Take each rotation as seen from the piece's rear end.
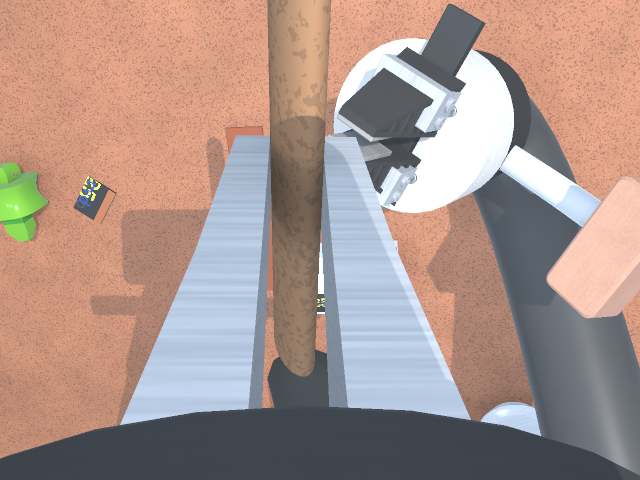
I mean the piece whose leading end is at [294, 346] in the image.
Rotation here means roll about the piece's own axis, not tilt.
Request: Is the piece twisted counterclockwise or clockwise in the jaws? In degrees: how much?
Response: 17 deg counterclockwise

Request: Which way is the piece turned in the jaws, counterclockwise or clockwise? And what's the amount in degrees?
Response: 17 deg counterclockwise
